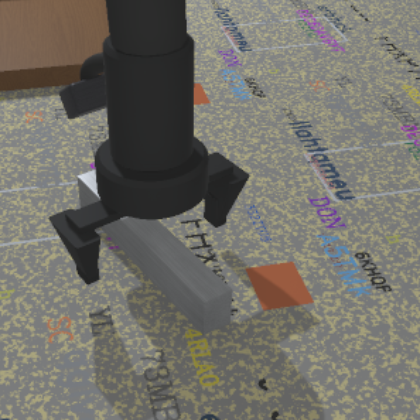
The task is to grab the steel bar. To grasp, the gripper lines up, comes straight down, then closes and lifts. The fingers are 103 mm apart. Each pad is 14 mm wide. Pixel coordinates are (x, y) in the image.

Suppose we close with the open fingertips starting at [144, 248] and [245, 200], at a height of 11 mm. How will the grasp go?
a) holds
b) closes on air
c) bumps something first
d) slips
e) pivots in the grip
c
